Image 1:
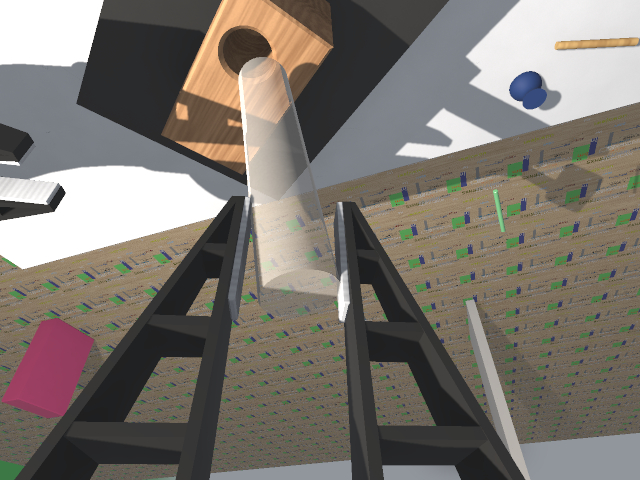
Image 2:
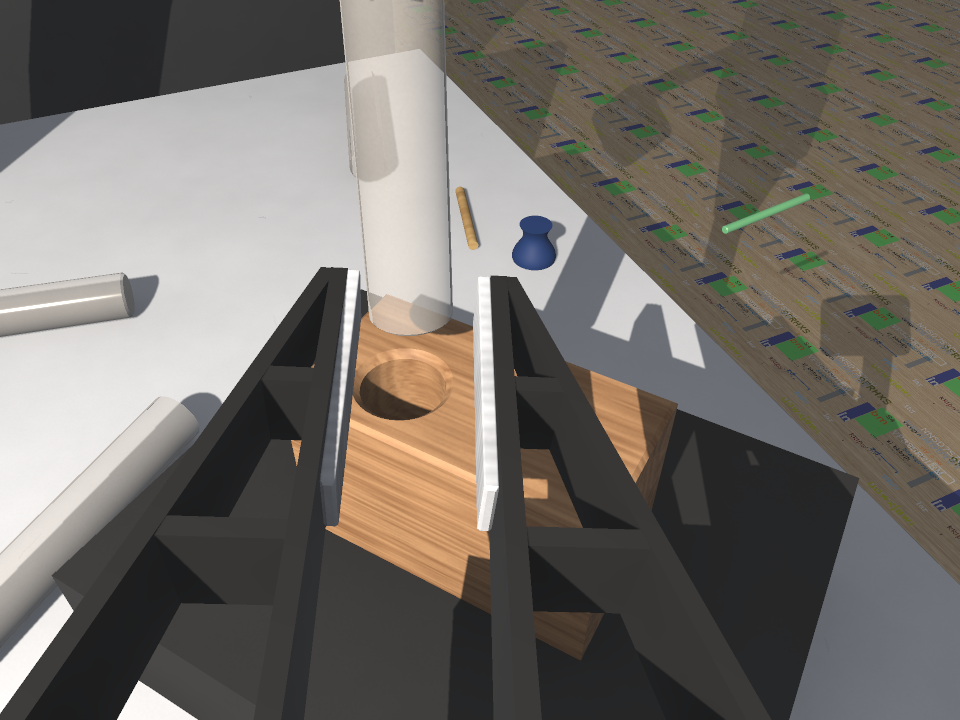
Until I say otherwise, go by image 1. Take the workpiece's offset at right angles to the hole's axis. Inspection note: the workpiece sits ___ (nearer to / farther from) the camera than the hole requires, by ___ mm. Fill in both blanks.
Farther from, 1 mm
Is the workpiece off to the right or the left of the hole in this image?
The right
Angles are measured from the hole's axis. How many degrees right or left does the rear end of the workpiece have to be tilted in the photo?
9° left.
